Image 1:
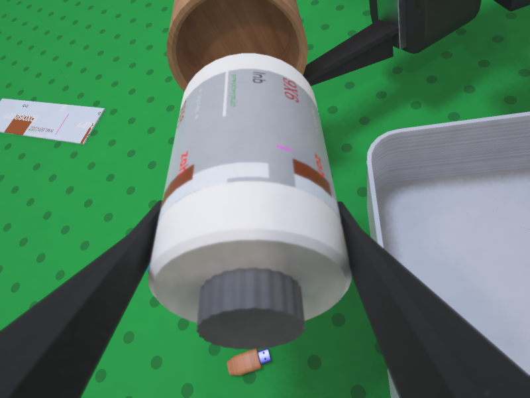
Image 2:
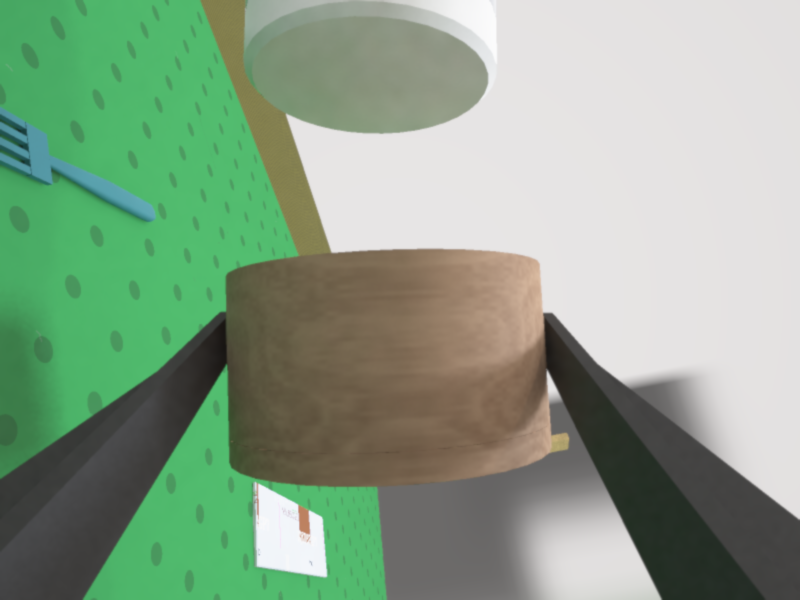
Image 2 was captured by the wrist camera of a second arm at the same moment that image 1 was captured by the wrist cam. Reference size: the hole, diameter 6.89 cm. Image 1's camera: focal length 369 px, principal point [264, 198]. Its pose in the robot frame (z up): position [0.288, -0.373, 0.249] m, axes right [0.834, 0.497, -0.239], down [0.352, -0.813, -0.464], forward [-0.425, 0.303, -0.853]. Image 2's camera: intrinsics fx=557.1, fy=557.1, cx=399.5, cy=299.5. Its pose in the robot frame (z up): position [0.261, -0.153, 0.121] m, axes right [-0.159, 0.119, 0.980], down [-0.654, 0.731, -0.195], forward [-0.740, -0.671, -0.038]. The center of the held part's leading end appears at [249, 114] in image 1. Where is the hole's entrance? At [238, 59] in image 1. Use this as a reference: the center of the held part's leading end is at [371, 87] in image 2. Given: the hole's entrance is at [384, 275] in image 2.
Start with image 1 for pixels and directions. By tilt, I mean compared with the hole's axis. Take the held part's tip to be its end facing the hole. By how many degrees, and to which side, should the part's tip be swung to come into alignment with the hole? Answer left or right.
2 degrees, left
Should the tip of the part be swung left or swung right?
It should be swung left.
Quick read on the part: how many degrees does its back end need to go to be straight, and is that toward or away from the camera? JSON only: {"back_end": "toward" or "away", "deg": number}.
{"back_end": "away", "deg": 2}
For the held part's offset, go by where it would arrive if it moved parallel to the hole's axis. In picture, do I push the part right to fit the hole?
No
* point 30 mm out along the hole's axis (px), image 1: [240, 91]
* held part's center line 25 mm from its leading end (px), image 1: [249, 149]
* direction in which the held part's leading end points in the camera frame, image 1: [-0.03, -0.76, 0.65]
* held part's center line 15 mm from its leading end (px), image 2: [372, 32]
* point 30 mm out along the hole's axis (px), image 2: [379, 161]
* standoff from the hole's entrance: 48.6 mm
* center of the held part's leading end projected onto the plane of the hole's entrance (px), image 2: [379, 273]
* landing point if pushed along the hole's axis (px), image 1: [245, 58]
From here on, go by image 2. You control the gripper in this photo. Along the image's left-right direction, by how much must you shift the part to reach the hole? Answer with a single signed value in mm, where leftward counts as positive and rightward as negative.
-1.2 mm
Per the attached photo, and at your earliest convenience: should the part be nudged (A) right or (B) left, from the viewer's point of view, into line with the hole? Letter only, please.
A
